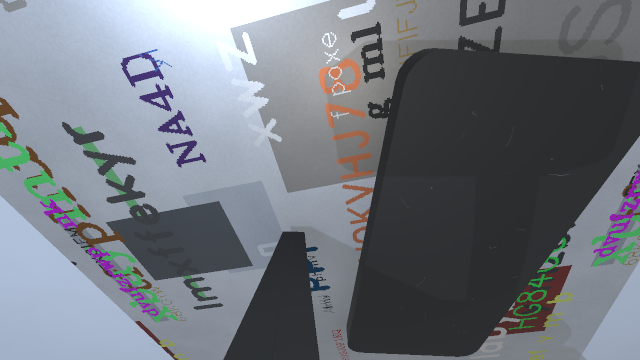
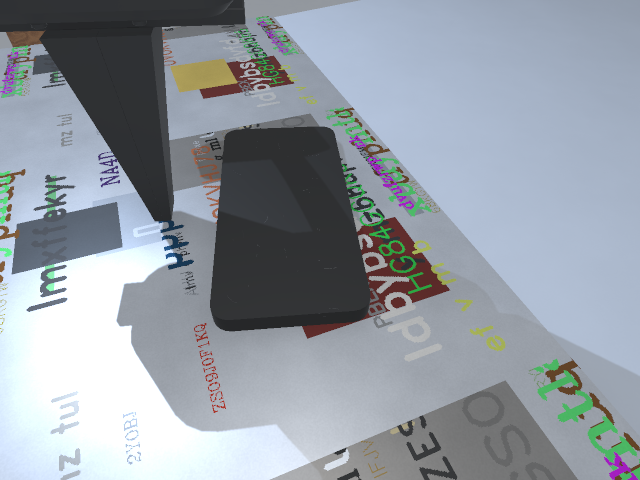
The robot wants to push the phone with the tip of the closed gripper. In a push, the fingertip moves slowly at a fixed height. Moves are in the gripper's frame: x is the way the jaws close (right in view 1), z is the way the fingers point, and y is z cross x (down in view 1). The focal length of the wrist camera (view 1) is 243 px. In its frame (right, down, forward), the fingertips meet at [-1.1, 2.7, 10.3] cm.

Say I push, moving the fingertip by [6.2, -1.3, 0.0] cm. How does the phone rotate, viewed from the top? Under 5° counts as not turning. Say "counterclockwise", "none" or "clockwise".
clockwise

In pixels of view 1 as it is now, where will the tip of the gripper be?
[451, 224]

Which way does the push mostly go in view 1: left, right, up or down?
right

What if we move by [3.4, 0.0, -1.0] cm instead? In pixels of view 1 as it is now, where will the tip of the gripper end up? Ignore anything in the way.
[381, 265]

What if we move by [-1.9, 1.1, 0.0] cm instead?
[252, 260]
